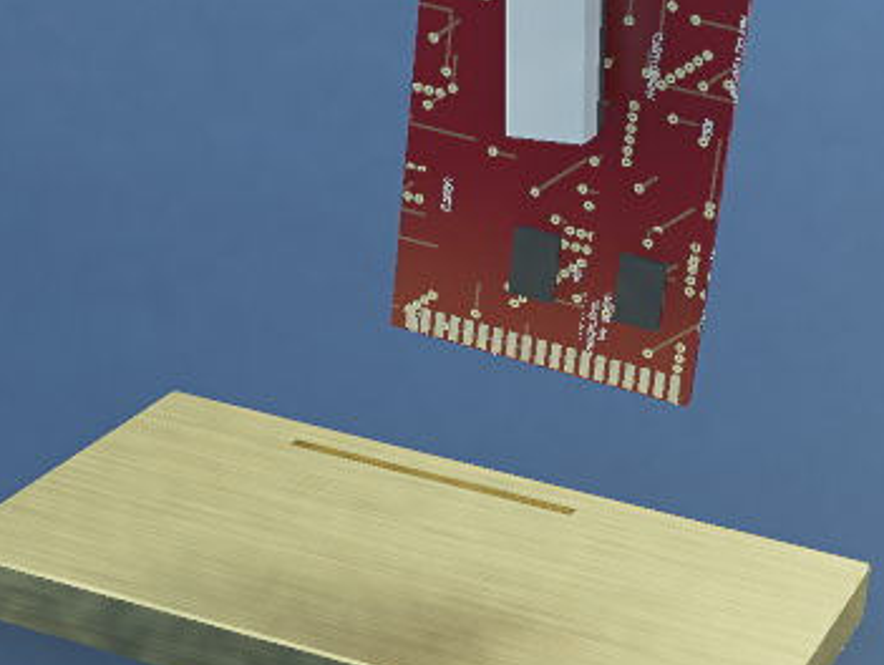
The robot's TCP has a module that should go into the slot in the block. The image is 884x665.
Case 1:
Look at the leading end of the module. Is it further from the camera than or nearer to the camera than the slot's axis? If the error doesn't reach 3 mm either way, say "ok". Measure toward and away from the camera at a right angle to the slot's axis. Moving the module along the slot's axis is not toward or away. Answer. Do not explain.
Nearer
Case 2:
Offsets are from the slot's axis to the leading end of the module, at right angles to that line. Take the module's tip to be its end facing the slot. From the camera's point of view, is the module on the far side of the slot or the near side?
The near side
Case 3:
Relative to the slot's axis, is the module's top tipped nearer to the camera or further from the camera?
Nearer
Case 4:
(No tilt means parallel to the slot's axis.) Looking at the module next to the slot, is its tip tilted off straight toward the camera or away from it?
Its tip is tilted off away from the camera.
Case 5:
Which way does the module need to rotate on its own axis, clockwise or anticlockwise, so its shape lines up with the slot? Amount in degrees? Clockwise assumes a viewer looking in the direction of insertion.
Clockwise, 2°
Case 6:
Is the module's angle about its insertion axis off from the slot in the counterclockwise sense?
Yes.
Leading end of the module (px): (538, 363)
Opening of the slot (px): (430, 476)
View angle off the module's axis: 60°
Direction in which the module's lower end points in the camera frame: [-0.09, 0.87, 0.48]
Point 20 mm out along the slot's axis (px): (443, 338)
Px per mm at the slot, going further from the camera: 3.0
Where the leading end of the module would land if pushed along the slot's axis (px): (522, 513)
